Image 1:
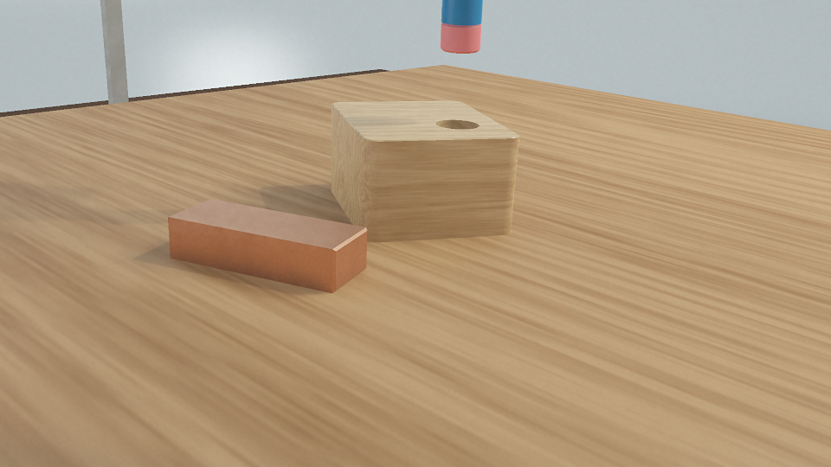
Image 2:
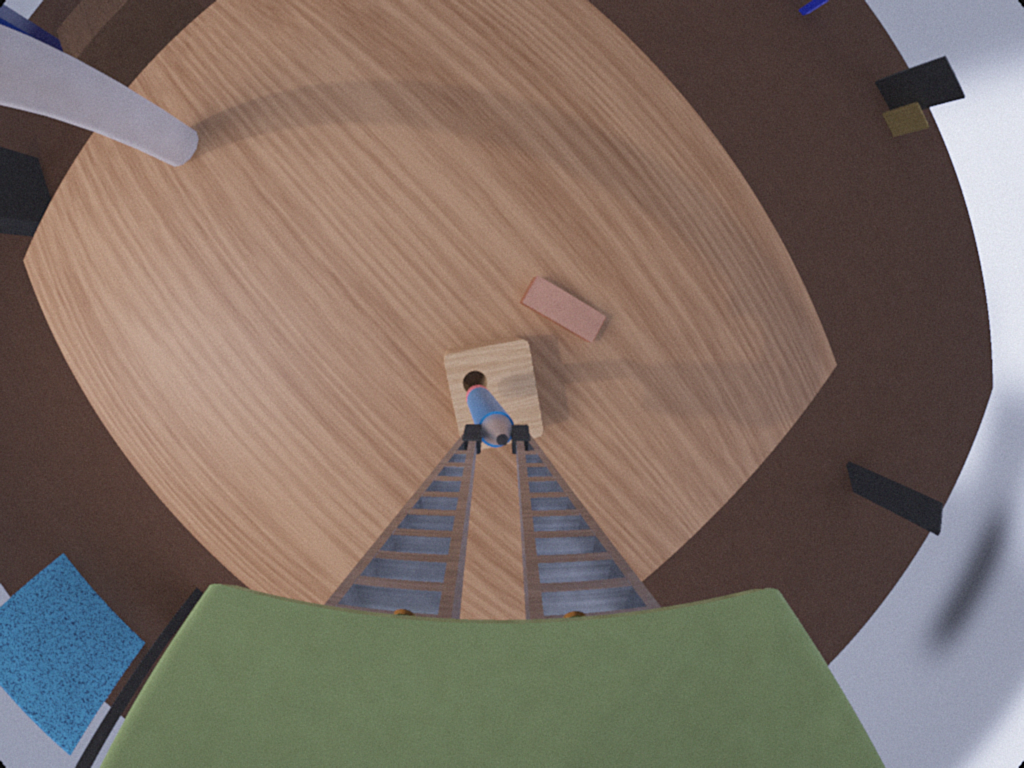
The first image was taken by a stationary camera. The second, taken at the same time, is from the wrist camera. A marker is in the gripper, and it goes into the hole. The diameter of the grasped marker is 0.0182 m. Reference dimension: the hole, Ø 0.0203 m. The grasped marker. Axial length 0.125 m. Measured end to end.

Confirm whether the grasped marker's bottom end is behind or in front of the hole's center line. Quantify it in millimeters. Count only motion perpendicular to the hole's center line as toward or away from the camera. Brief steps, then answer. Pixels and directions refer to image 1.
Leading end at (460, 50), hole at (457, 124)
Gap along the axis ≈ 33.2 mm
Pushed straight in, it lands at (455, 122)
Its miss has a component of 2.1 px away from the viewer
Scale that way ≈ 0.45 px/mm
Offset = 2.1 / 0.45 = 4.7 mm
Final answer: 4.7 mm behind

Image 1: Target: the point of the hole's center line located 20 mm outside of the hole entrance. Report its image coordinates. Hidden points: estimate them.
(460, 81)

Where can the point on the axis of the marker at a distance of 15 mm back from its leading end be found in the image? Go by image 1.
(461, 16)

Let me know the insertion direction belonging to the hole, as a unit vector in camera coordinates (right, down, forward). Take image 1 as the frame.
[-0.04, 0.94, 0.34]

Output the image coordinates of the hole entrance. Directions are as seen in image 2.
(475, 382)

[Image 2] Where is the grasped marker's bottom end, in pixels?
(478, 397)

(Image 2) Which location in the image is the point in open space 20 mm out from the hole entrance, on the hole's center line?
(476, 387)

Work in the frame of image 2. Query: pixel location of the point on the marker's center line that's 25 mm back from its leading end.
(481, 403)

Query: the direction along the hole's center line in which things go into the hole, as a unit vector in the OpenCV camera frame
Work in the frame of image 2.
[-0.15, -0.18, 0.97]

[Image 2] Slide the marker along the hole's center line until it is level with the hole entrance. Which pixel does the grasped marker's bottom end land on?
(475, 388)

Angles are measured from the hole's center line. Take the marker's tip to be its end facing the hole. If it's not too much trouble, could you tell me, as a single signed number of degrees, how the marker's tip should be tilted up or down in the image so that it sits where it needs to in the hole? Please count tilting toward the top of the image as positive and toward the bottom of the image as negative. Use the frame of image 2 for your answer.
+3°

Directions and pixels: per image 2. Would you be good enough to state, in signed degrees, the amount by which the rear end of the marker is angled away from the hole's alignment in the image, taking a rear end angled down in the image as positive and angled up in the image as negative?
-3°
